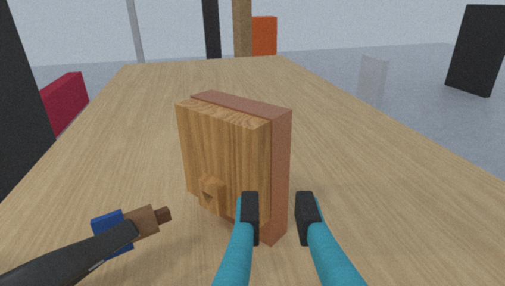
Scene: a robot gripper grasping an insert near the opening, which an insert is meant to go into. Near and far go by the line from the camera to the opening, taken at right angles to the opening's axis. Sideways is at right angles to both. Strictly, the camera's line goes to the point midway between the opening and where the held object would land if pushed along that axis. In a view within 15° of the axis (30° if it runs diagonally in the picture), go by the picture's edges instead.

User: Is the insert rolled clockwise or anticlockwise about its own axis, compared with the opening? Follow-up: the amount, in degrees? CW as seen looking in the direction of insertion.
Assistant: Hard to tell from this view: somewhere between 5.0° clockwise and 25.0° anticlockwise. A closer look or another angle would help.
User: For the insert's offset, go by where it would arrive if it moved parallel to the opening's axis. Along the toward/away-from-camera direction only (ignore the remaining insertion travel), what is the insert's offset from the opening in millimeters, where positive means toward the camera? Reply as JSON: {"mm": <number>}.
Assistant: {"mm": -5}
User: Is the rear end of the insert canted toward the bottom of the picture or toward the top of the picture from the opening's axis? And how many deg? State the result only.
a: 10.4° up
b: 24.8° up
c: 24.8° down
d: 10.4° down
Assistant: a
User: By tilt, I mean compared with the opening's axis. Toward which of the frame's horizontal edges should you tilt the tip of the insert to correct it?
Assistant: Toward the top edge
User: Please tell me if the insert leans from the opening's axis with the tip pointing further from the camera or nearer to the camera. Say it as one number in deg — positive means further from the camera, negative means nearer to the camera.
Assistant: -16.9
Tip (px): (169, 211)
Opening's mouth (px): (207, 197)
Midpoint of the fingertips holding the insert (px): (131, 231)
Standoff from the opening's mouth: 31 mm
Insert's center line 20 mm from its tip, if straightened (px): (145, 226)
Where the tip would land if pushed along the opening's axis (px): (201, 192)
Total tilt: 19.8°
